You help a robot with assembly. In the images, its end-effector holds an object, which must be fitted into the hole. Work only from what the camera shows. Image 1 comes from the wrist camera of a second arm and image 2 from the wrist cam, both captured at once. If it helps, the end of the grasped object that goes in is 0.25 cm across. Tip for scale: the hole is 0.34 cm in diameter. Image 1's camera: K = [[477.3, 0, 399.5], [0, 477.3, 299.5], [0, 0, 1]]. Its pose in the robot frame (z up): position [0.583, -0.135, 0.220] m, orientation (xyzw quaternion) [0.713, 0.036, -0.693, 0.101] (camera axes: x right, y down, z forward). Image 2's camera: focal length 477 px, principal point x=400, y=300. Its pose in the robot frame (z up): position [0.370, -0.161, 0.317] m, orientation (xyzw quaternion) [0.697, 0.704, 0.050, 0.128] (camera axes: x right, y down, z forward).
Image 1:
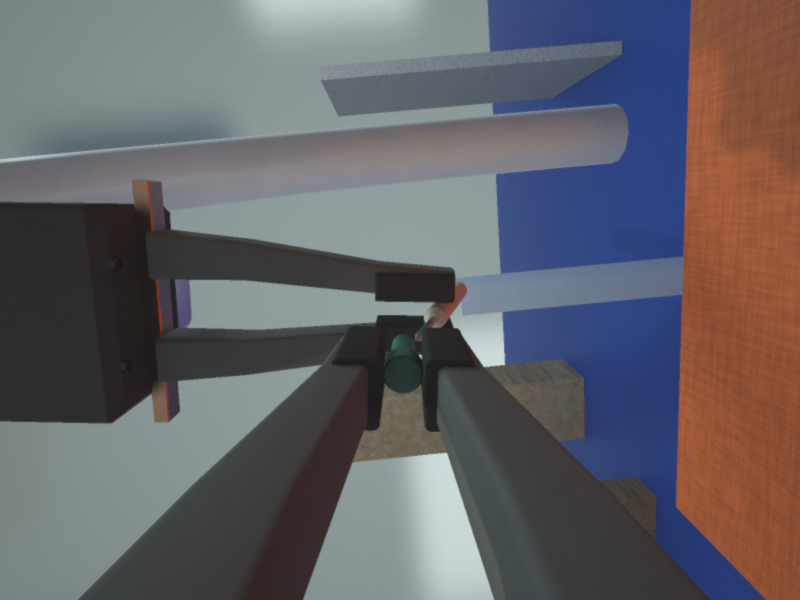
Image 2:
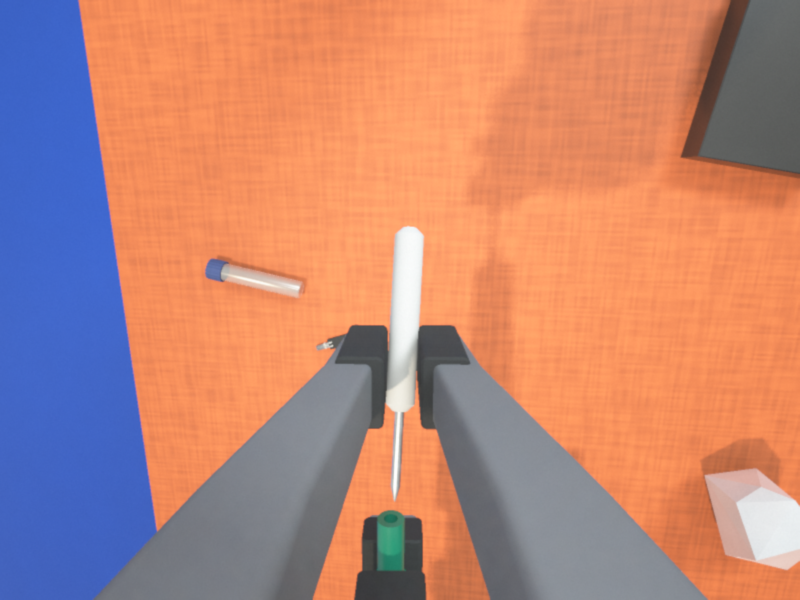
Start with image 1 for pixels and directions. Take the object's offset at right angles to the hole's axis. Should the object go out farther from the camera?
Yes
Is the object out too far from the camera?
No
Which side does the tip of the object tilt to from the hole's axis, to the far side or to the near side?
Far side
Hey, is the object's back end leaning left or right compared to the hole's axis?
Right
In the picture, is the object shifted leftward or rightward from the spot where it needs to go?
It's shifted rightward.
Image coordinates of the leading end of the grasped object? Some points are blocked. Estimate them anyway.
x=416, y=340
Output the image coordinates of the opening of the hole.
x=403, y=345
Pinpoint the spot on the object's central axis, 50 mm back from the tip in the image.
x=449, y=300
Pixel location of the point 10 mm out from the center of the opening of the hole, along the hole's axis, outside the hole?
x=403, y=336
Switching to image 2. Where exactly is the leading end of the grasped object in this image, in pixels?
x=394, y=501
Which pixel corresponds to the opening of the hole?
x=390, y=518
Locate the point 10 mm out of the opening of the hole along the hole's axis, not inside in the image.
x=390, y=481
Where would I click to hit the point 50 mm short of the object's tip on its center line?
x=405, y=303
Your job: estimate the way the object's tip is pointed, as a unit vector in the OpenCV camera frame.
[-0.06, 1.00, -0.08]
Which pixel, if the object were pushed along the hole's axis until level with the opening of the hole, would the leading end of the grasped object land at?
x=394, y=509
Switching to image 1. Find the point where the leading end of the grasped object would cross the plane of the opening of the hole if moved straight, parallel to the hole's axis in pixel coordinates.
x=416, y=342
